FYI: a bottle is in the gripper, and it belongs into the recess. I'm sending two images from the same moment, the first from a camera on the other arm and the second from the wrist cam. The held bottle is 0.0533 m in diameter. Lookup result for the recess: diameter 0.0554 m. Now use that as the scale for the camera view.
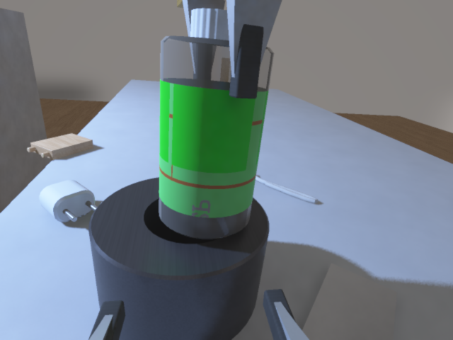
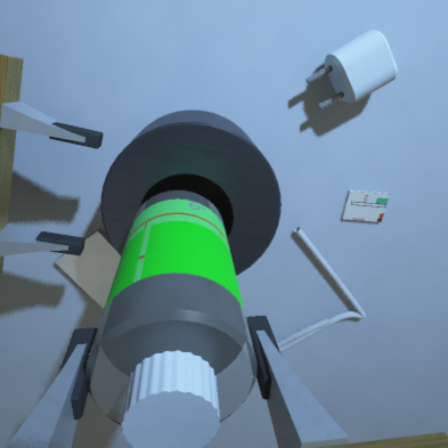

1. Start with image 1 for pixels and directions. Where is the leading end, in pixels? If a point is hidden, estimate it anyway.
(204, 214)
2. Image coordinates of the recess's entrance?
(191, 213)
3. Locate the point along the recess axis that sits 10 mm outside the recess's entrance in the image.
(191, 199)
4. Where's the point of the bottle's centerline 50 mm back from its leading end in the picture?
(211, 132)
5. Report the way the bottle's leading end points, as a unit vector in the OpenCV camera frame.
[-0.10, 0.93, 0.36]
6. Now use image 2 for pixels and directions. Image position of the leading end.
(178, 231)
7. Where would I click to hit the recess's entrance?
(186, 218)
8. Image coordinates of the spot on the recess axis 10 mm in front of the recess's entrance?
(185, 226)
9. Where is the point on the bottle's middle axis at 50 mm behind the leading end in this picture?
(176, 288)
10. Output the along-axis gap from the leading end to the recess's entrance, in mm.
1.9 mm
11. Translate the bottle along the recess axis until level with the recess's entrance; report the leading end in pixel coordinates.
(178, 229)
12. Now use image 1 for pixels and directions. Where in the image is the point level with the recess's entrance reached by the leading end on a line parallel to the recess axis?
(204, 216)
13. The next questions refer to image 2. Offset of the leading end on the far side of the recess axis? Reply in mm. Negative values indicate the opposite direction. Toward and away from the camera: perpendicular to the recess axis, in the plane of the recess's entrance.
7.6
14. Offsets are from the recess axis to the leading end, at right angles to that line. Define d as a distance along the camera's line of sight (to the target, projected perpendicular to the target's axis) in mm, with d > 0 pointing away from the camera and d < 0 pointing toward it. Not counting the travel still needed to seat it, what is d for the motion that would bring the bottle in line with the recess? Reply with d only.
-7.6
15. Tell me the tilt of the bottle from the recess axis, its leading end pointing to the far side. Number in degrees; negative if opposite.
-1.3
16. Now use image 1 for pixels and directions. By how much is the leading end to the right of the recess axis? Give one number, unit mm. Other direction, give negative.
8.2
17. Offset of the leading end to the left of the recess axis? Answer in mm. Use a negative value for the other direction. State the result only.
-8.2
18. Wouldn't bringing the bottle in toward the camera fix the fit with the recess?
No
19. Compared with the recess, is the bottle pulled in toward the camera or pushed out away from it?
Pulled in
